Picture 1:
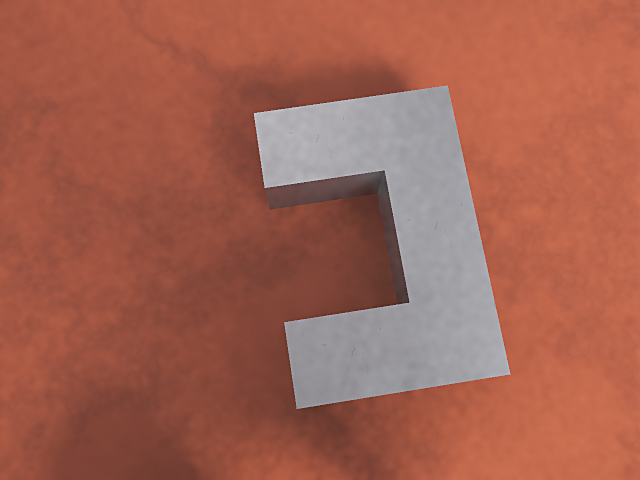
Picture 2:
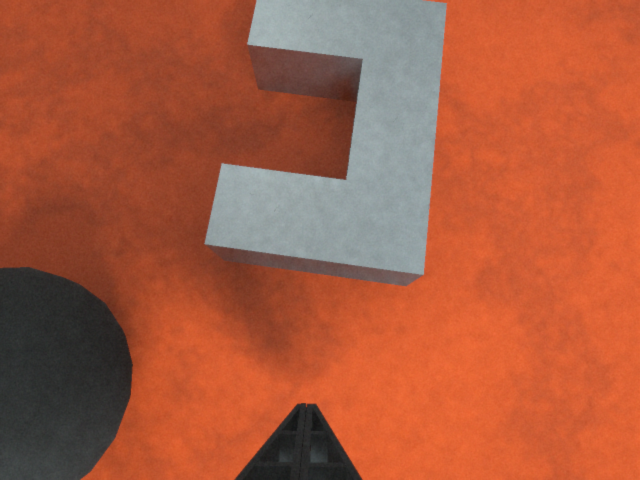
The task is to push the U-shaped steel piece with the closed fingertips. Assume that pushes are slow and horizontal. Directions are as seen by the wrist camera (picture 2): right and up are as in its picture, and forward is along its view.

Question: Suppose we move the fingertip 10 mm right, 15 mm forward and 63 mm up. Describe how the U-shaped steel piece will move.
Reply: It slides along with almost no turn.
